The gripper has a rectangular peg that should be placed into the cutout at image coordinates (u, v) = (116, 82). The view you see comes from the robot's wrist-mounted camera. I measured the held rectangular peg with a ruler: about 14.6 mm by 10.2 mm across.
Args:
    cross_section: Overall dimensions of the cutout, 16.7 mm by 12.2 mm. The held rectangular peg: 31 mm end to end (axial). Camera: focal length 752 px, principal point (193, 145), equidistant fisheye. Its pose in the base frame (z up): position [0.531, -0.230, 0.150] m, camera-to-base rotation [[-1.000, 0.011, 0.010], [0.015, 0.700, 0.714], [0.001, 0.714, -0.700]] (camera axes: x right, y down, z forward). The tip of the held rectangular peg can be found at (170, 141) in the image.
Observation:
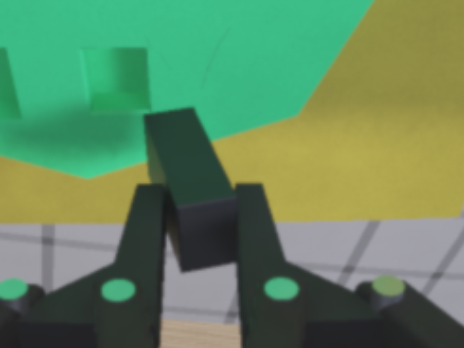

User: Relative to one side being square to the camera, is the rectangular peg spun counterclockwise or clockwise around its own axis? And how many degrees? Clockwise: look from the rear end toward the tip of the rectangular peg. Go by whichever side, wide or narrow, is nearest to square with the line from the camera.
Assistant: clockwise, 15°

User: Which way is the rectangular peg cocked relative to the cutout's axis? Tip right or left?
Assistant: left

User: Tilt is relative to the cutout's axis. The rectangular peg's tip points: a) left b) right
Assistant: a

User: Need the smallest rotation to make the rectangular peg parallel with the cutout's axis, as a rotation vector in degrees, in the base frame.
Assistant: [-13, 14, 0]

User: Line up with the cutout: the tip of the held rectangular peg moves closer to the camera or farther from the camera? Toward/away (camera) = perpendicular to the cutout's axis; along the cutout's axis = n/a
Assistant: closer

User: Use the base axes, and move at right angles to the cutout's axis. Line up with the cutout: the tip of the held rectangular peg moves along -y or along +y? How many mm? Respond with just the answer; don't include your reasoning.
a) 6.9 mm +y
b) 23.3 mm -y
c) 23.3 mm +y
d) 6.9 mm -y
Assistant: d

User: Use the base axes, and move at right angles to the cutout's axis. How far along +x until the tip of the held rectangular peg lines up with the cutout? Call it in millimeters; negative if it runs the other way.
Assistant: 11.0

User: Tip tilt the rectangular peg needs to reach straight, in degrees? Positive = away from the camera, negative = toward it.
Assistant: -15°

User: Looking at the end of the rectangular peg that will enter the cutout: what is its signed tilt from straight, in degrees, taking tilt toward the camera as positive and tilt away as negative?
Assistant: -15°

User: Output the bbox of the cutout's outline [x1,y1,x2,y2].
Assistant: [82, 49, 148, 112]

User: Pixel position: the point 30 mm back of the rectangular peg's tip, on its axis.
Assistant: (206, 232)

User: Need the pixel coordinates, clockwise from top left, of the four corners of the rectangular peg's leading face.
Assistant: (142, 113), (193, 105), (196, 167), (147, 175)

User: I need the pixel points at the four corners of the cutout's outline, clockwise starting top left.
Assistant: (82, 51), (143, 49), (148, 111), (91, 112)

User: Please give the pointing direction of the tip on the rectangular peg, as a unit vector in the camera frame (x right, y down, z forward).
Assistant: [-0.23, -0.52, 0.83]

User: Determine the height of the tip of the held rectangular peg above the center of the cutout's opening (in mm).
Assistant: 10.2 mm

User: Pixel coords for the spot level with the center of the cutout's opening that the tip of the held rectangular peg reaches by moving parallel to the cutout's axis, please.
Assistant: (171, 106)
